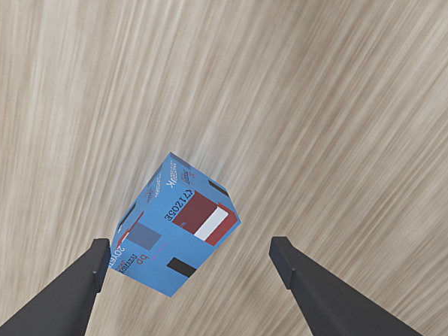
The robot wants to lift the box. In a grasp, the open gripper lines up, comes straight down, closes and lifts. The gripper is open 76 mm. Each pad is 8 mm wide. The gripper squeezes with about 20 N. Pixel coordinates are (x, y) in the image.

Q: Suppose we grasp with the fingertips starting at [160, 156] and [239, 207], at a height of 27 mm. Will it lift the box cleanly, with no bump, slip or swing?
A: Yes.
